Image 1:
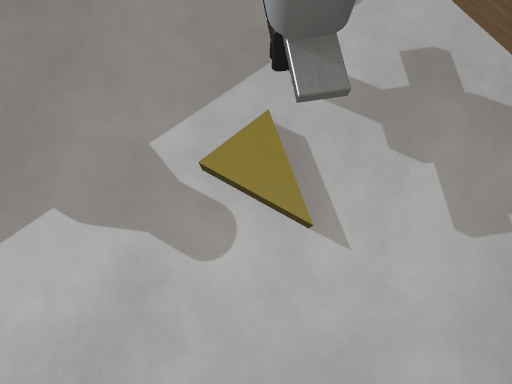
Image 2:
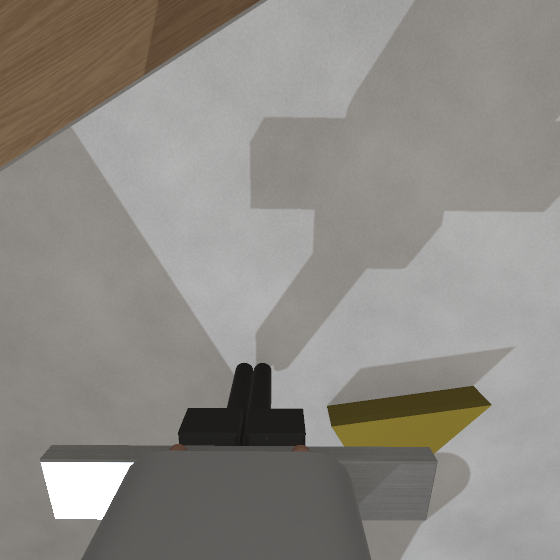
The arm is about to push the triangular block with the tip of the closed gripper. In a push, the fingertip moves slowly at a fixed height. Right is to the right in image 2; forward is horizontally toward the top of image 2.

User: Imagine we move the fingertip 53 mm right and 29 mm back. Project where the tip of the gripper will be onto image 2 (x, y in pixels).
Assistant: (367, 433)

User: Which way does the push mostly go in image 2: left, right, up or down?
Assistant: right

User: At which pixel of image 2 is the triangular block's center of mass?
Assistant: (394, 434)

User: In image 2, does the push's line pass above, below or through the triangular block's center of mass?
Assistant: Below it

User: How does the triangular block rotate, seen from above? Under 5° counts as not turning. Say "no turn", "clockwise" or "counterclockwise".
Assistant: counterclockwise
